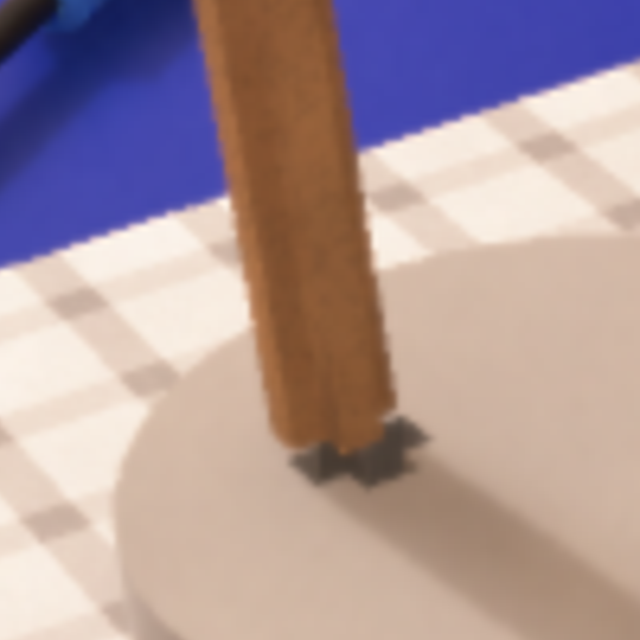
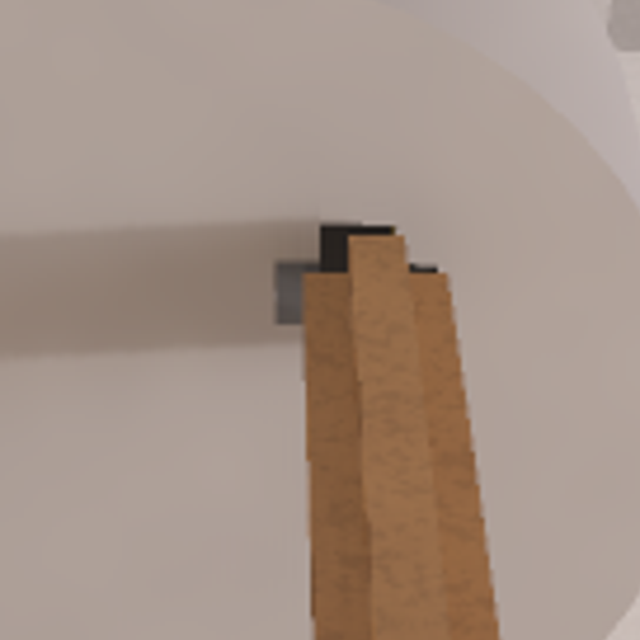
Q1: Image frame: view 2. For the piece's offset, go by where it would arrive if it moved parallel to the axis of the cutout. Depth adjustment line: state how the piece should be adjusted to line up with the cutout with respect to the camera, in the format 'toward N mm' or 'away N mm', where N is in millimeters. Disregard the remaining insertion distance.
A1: away 1 mm

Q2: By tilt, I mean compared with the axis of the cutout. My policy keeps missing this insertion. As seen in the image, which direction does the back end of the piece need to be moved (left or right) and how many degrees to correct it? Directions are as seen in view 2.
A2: Left, 2 degrees

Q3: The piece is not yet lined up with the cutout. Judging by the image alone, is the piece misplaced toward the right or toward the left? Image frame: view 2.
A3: Toward the right
